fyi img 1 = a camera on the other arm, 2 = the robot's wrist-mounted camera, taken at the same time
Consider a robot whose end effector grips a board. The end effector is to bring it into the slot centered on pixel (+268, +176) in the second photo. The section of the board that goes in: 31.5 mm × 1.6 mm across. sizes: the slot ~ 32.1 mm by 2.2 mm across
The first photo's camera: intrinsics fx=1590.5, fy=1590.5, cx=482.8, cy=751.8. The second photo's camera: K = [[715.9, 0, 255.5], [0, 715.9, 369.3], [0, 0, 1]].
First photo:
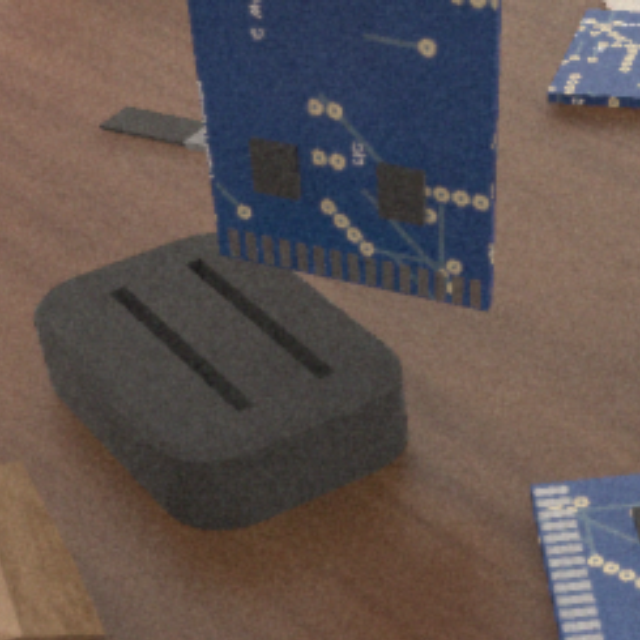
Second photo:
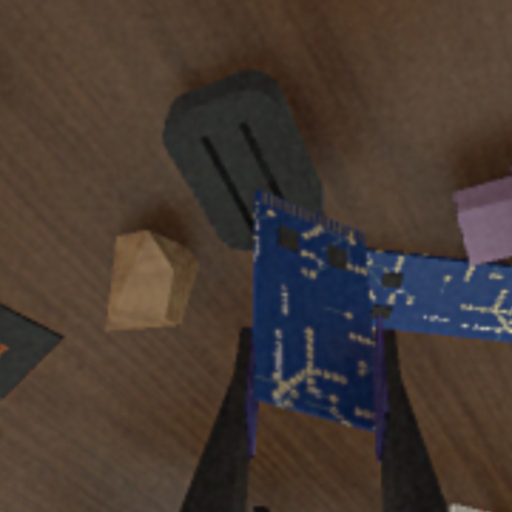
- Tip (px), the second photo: (311, 213)
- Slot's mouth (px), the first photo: (256, 315)
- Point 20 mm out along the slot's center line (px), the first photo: (228, 148)

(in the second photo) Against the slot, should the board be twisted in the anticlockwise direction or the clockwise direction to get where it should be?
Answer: clockwise

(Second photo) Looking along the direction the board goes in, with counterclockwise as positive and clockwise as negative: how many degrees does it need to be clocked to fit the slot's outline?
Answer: -37.8°
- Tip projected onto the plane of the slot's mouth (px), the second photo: (311, 197)

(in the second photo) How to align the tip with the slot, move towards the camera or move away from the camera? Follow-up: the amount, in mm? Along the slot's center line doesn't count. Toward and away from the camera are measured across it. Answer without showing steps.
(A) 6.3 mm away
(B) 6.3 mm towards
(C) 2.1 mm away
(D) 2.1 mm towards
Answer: B
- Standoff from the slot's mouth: 6.2 mm

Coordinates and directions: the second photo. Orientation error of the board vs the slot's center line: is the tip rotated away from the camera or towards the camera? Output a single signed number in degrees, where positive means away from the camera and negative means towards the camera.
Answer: -7.5

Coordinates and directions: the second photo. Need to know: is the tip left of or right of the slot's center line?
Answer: Right

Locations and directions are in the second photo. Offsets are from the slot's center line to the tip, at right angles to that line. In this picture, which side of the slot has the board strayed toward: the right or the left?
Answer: It has strayed toward the right.

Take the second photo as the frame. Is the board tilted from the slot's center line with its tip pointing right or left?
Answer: Left

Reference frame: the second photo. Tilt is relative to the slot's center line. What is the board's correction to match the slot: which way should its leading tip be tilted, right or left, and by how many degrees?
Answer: Right, 2.4 degrees
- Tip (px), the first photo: (354, 280)

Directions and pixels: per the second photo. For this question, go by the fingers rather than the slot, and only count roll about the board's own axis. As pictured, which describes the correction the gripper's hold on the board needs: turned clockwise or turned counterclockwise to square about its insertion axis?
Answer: It needs to be turned counterclockwise.

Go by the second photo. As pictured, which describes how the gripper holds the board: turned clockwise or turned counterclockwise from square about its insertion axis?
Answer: It's held turned clockwise from square.
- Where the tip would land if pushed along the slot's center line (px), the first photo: (360, 329)
